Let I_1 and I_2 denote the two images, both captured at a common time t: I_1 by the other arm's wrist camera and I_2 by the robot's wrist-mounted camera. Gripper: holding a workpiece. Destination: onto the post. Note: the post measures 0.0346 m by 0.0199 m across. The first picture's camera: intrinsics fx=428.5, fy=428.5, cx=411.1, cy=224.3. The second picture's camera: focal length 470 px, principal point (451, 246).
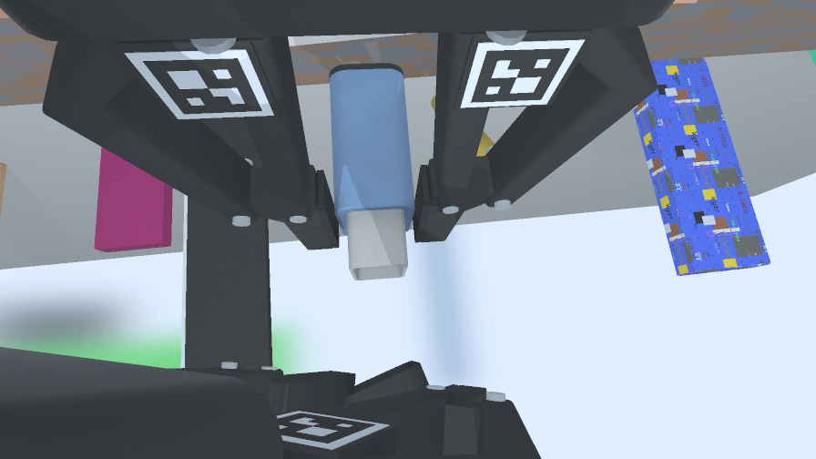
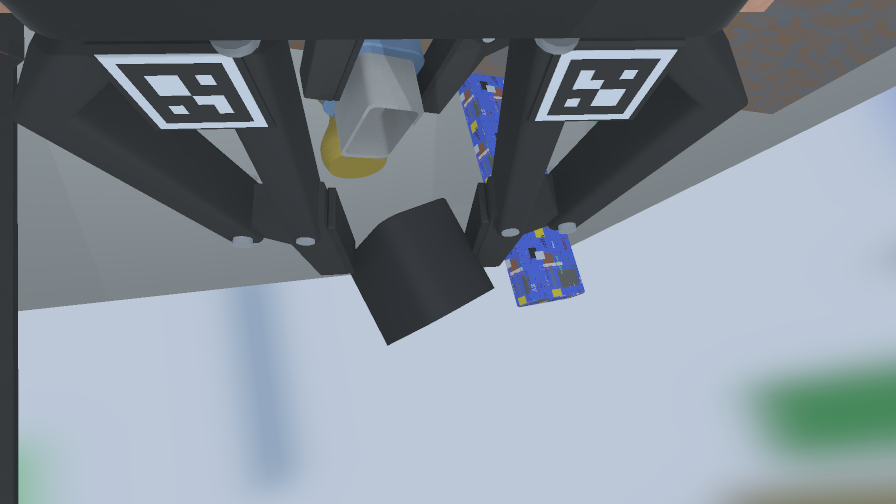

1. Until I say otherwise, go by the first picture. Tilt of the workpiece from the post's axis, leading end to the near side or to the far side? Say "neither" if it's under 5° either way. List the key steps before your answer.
If it were straight, the workpiece would be seen about 95° from end-on
It's seen about 93° from end-on
Its rear end leans 95 - 93 = 2° to the near side, so its leading end points to the far side
So: neither

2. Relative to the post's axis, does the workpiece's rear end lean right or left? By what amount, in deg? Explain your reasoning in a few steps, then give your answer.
Leading end at (381, 376)
10 mm back along its center line: (392, 404)
If it were straight, that would be at (383, 407)
The difference has a component of 9.2 px right
At about 2.92 px/mm, that's 9.2 / 2.92 = 3.2 mm
Its rear end leans asin(3.2 / 10) = 19° that way, so its leading end points left
So: right, 19°

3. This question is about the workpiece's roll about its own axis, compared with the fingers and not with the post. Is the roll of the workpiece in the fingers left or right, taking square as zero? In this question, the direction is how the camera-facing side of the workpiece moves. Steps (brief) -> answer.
Across its leading end, its midline runs from (345, 392) to (415, 361)
Square in the fingers, that would run from (351, 389) to (413, 363)
So it's rolled about 28° right
So: right

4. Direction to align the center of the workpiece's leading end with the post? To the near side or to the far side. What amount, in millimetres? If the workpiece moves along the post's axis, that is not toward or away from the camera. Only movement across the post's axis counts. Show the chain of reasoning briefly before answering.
The first picture: leading end at (381, 376), post at (379, 273)
The second picture: leading end at (392, 231), post at (380, 133)
Let g be the gap along the axis, d the offset away from the first picture's camera, and s the offset to the right in the first picture
s ≈ -1.5 mm
In the first picture it looks 36.0 mm out along the axis: 0.99 g + 0.14 d = 36.0
In the second picture it looks -2.0 mm across the axis (right is positive): -0.44 d + 0.9 s = -2.0
Solving: g = 36.2 mm, d = 1.5 mm
So: near side, 1.5 mm
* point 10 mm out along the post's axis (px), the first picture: (380, 300)
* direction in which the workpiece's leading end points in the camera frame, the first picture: [-0.39, -0.89, 0.23]
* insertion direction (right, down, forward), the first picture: [-0.08, -0.97, 0.25]
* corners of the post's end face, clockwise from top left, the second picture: (370, 102), (426, 109), (388, 159), (339, 156)
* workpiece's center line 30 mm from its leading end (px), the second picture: (435, 312)
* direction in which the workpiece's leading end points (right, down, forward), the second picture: [-0.48, -0.87, 0.10]
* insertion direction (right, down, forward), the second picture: [-0.20, -0.94, 0.26]
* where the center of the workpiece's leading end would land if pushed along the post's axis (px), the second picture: (375, 135)
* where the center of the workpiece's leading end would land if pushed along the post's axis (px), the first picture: (375, 273)

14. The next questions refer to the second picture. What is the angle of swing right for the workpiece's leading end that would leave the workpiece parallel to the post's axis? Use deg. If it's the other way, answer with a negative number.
17

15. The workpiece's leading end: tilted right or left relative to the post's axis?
left
